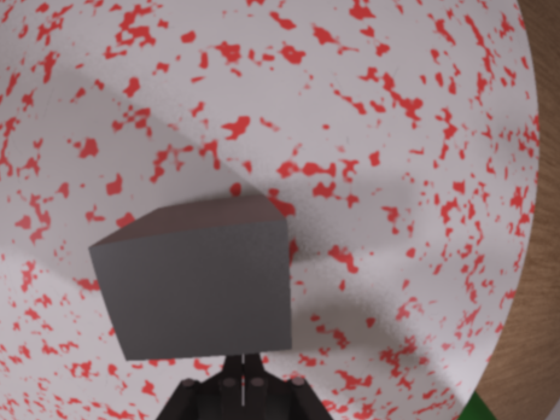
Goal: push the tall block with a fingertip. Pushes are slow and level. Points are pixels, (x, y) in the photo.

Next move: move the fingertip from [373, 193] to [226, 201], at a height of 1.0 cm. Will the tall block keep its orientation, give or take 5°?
No.
